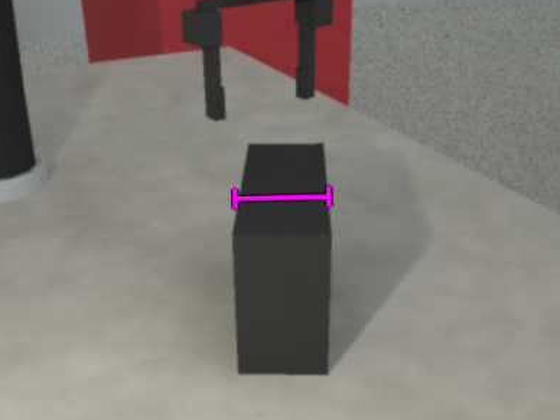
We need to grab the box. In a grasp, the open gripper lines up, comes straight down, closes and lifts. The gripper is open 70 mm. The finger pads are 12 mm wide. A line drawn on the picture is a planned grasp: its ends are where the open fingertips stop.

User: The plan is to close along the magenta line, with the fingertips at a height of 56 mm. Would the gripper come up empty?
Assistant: No.
